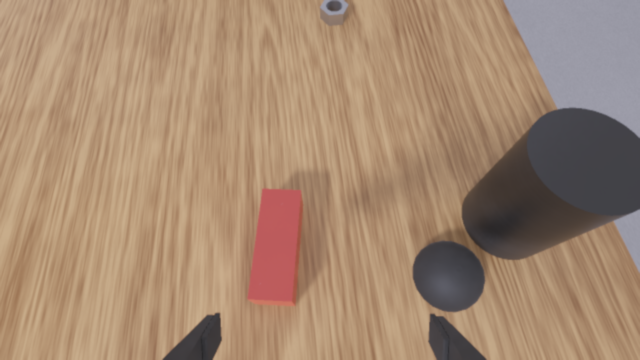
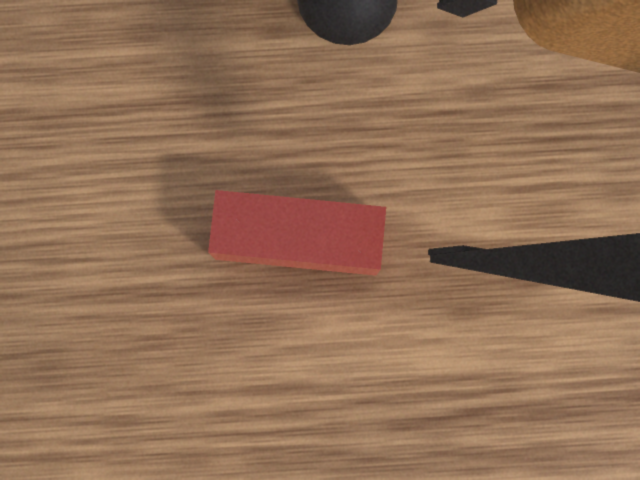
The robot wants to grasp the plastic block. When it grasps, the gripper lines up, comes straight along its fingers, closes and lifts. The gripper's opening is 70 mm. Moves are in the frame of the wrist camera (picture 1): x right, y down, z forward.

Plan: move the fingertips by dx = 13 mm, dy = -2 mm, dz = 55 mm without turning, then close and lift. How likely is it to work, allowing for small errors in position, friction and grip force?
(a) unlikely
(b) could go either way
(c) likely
a

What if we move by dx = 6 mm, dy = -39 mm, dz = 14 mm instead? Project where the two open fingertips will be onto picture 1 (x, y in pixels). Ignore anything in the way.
(248, 209) and (432, 209)

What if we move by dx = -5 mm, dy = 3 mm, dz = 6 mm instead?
(212, 327) and (409, 328)

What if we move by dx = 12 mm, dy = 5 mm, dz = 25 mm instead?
(267, 312) and (437, 313)

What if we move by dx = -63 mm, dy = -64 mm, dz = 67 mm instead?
(139, 154) and (269, 153)

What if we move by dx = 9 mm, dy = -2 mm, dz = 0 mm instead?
(246, 319) and (453, 320)

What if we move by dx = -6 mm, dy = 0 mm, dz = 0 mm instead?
(204, 326) and (411, 327)
